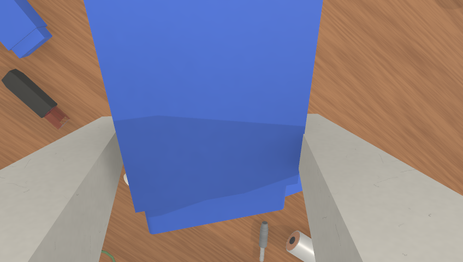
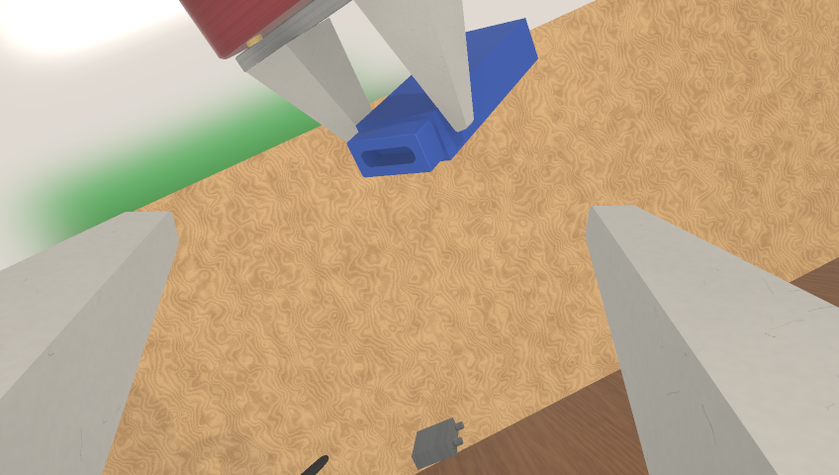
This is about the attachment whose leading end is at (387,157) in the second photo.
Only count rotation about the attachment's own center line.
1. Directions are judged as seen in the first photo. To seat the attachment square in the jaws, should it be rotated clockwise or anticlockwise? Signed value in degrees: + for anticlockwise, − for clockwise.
-12
